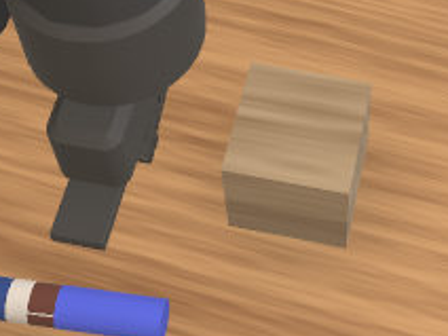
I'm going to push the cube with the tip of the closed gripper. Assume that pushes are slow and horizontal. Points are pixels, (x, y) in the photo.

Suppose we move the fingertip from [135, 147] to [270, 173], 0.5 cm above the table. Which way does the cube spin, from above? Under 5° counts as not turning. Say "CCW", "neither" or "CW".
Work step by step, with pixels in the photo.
In the photo, it goes mostly right.
The center of mass is at [298, 155]. Projected to the push's height, it's at [299, 178].
The push's line passes through the center of mass.
Pushing right, through the center of mass, slides it with almost no turn.
Answer: neither
